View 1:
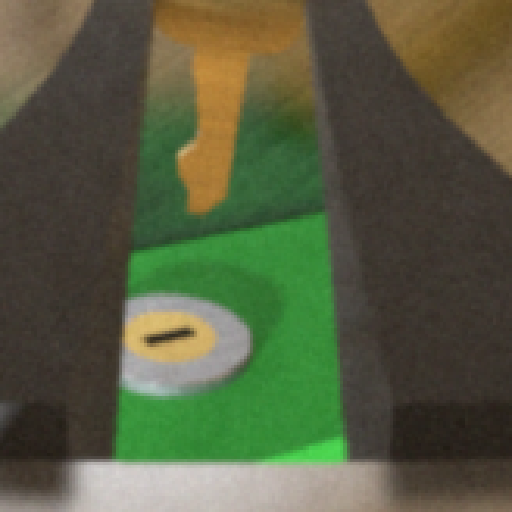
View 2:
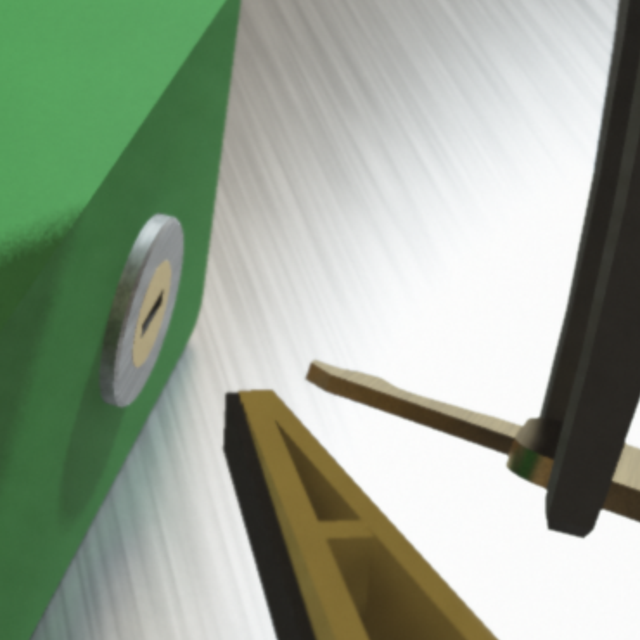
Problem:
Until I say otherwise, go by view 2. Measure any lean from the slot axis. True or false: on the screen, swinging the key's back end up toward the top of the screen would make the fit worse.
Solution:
False
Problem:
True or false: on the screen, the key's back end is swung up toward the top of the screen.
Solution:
False
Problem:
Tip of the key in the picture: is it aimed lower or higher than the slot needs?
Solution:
higher
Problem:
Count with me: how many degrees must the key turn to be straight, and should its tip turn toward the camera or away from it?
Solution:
4.7 degrees, toward the camera.
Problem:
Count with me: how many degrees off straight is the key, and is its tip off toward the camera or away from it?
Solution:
4.7 degrees, away from the camera.
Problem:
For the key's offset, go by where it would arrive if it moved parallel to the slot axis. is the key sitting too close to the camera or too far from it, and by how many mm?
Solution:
too close to the camera, 2 mm
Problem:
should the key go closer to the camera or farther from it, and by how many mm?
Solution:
farther from the camera, 2 mm
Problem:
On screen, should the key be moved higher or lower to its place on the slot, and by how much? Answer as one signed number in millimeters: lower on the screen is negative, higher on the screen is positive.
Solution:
+1 mm
